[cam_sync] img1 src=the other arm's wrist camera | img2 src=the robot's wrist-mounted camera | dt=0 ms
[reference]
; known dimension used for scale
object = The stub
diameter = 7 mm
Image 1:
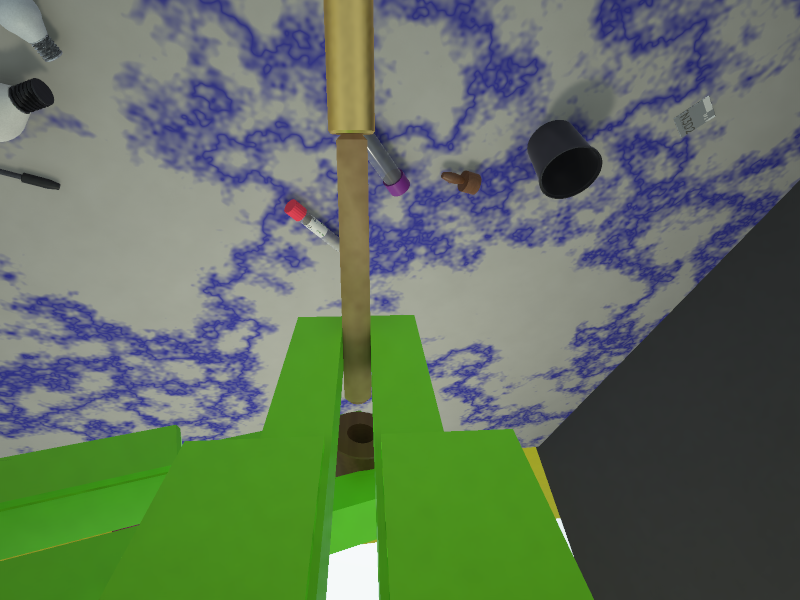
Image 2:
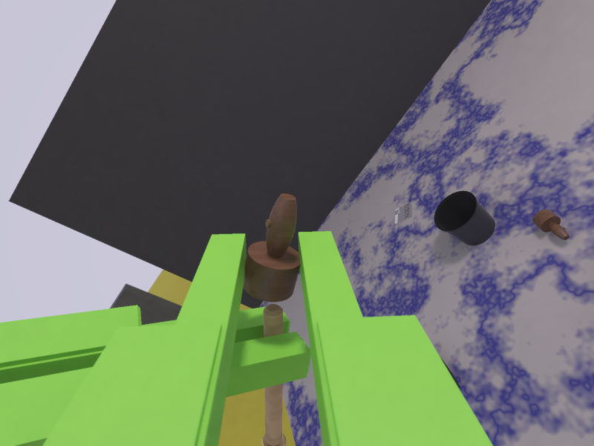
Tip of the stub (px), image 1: (358, 400)
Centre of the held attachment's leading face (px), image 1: (361, 433)
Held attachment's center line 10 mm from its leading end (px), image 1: (357, 462)
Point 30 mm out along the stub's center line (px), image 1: (360, 497)
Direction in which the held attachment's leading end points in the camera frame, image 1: [0.14, -0.90, -0.42]
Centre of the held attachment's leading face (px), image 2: (267, 286)
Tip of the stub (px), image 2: (273, 307)
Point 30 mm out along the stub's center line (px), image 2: (272, 229)
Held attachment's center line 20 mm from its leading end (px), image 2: (279, 235)
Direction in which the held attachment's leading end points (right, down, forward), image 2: [-0.22, 0.89, 0.39]
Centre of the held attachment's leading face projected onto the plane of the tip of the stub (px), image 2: (268, 307)
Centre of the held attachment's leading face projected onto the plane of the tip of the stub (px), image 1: (360, 403)

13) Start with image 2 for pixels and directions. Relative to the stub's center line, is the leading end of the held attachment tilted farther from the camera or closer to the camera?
Farther

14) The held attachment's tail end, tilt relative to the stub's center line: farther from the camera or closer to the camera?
Closer

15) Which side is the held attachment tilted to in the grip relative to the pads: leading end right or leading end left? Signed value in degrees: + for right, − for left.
-13

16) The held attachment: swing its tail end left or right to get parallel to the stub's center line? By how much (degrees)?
11° left

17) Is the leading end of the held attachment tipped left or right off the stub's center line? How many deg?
11° left

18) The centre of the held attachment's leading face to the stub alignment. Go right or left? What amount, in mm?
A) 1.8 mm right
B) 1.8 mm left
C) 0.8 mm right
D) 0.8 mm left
A

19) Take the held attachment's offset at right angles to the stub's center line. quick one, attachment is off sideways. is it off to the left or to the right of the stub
to the left

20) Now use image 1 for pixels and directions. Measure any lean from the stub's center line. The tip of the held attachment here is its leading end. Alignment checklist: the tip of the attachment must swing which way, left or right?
left

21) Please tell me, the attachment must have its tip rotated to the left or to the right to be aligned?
To the left.
